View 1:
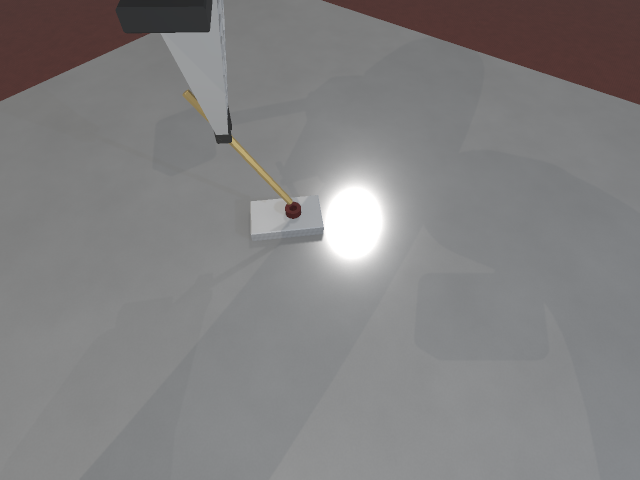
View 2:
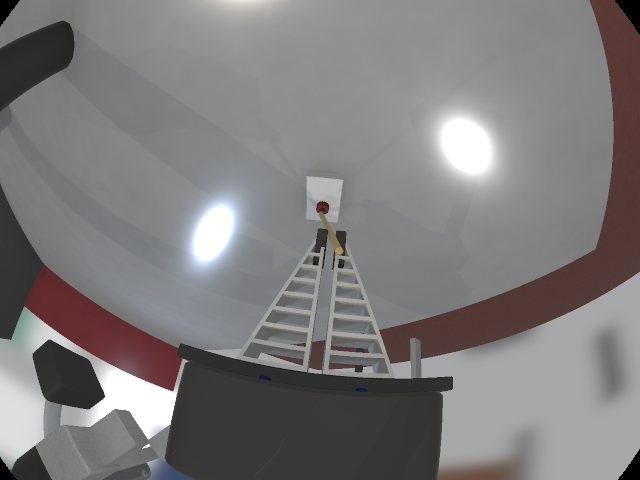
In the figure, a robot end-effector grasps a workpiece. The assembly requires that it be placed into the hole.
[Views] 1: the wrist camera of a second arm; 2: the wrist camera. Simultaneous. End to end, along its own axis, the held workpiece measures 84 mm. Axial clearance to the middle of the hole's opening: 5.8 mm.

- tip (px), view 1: (290, 202)
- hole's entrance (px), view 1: (292, 207)
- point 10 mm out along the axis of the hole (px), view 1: (292, 197)
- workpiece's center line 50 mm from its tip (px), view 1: (235, 144)
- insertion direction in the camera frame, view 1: [-0.02, 0.58, 0.81]
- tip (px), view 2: (320, 213)
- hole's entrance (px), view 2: (322, 210)
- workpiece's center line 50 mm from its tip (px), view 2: (329, 230)
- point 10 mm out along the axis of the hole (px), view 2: (320, 218)
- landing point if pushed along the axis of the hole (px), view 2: (321, 208)
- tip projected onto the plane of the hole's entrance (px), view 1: (291, 208)
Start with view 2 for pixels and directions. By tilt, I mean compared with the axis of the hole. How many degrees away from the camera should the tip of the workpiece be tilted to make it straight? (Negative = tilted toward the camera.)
-33°
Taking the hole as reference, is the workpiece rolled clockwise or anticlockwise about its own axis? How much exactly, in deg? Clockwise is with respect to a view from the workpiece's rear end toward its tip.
Hard to tell from this view: probably between 36° clockwise and 10° anticlockwise. I'd look again from closer, or from another side.
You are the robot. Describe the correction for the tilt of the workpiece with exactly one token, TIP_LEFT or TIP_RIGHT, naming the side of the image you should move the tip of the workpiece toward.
TIP_RIGHT
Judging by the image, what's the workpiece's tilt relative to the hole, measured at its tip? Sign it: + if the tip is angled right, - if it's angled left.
-8°
